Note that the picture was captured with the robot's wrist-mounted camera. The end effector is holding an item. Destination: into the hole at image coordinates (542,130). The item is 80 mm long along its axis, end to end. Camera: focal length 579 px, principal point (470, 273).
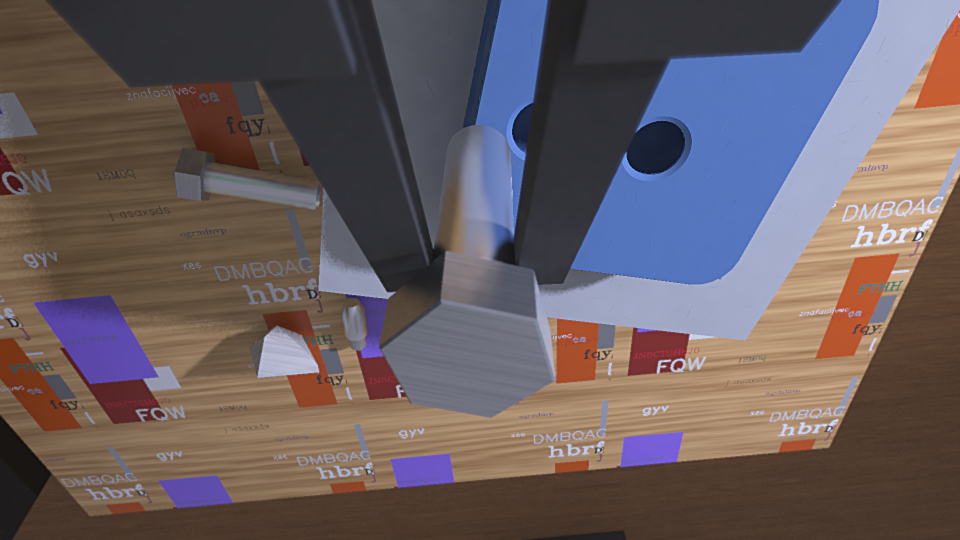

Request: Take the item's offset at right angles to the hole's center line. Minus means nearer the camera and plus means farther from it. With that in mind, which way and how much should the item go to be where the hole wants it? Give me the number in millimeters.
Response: +14.1 mm

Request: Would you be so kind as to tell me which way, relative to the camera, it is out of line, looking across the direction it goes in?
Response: Toward the camera

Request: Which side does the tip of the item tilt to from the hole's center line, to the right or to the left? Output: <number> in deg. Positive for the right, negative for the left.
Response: 6

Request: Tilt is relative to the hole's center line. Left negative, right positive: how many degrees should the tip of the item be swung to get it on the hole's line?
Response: -6°

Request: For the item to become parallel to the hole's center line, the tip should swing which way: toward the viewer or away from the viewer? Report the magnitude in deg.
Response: away, 2 degrees

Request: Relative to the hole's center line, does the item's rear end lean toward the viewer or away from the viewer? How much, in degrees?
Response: away, 2 degrees

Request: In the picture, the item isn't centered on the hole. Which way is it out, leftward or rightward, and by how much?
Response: Leftward, 20.7 mm

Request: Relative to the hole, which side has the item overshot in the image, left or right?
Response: Left
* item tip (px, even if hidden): (478, 151)
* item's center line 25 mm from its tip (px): (476, 199)
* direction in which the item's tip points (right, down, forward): [0.03, -0.65, 0.76]
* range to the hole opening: 20.4 cm
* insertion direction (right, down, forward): [-0.05, -0.60, 0.80]
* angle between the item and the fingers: 57 degrees
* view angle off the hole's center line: 25 degrees
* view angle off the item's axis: 28 degrees
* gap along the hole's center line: 31.6 mm
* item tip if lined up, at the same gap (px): (558, 173)
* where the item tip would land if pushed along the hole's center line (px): (472, 109)
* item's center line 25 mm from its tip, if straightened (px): (485, 194)
